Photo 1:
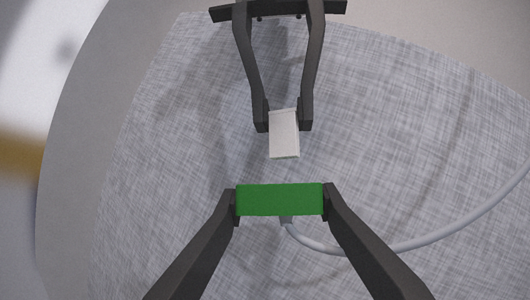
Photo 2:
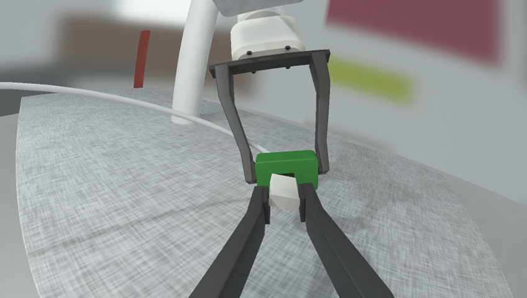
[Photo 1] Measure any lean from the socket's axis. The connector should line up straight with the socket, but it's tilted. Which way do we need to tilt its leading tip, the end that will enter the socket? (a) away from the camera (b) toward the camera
b
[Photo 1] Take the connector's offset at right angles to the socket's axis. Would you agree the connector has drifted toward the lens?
Yes
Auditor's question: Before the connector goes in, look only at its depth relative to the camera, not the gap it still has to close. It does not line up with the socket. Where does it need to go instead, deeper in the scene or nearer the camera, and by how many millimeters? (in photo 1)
Deeper in the scene, 6.4 mm
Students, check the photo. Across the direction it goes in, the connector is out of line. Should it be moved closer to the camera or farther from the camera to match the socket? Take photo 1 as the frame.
Farther
